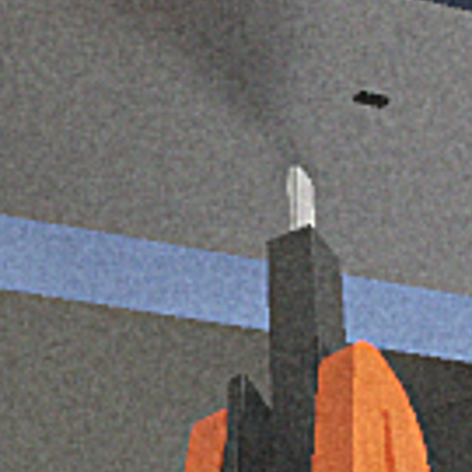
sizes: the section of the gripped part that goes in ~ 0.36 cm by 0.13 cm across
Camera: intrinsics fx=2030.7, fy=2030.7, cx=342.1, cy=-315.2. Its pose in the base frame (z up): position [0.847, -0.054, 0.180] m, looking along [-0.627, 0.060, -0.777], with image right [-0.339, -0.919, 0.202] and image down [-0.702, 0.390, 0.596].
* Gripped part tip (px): (300, 175)
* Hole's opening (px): (371, 99)
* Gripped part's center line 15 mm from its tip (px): (305, 288)
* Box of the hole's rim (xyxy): [352, 91, 390, 107]
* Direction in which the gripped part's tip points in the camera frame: [-0.05, -0.53, 0.84]
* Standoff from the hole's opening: 0.4 mm
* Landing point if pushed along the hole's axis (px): (299, 172)

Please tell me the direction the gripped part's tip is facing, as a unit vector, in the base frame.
[-0.14, -0.11, -0.98]

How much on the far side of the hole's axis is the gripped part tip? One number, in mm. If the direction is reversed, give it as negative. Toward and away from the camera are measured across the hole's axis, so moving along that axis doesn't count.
+8.1

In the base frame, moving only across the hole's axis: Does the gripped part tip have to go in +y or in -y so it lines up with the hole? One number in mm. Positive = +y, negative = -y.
-10.4

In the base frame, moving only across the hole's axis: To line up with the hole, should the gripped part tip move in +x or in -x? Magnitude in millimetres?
6.3 mm +x

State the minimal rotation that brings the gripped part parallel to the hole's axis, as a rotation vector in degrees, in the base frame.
[6, -8, 0]

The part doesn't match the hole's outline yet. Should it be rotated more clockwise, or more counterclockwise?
It should be rotated more counterclockwise.

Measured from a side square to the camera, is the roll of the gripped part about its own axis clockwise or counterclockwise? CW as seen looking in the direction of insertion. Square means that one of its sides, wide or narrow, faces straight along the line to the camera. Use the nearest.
Counterclockwise

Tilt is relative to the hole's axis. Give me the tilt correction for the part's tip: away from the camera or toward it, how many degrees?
Toward the camera, 7°

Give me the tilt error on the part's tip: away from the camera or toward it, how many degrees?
Away from the camera, 7°

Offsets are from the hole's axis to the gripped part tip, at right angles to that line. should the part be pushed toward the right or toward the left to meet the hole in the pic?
toward the right

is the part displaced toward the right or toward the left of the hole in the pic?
toward the left

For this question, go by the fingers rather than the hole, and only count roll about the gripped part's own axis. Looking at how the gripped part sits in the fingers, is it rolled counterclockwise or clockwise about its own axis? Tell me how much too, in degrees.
Can't tell exactly from this view: probably between 8 degrees clockwise and 27 degrees counterclockwise. I'd look again from closer, or from another side.
